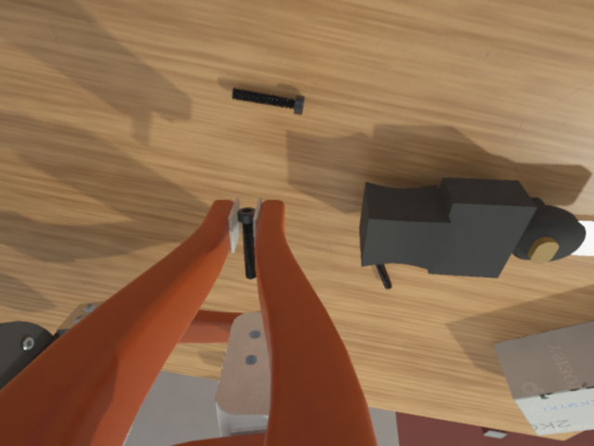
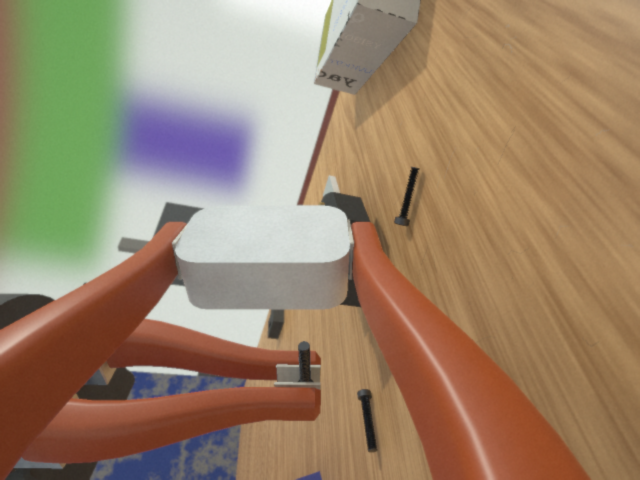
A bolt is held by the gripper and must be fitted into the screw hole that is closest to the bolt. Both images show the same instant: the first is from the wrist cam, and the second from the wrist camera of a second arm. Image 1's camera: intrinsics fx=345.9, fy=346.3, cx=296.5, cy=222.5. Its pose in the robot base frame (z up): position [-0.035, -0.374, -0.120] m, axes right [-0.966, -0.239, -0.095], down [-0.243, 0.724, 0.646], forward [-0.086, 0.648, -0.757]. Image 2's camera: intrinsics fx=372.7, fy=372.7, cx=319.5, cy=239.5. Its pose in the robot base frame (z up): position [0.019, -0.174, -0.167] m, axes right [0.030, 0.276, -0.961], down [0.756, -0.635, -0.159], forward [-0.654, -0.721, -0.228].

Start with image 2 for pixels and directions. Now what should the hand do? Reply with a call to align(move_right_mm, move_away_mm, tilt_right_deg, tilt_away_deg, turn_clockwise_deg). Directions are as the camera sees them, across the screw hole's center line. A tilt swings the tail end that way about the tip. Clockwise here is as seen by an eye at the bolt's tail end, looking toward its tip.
align(0.0, 0.0, 0, 0, 0)
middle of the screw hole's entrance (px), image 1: (254, 334)
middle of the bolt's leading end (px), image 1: (251, 276)
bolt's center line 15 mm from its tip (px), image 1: (248, 236)
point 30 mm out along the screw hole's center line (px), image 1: (250, 263)
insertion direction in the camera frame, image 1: [-0.01, 0.90, 0.43]
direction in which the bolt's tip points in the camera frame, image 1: [0.00, 0.90, 0.43]
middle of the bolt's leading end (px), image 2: (304, 345)
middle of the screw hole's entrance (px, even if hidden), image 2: (301, 287)
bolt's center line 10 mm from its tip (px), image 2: (304, 365)
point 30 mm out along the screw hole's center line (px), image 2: (304, 355)
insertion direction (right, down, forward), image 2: [0.00, -0.82, -0.57]
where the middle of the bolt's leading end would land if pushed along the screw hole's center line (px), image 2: (301, 287)
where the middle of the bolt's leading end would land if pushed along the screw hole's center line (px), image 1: (254, 334)
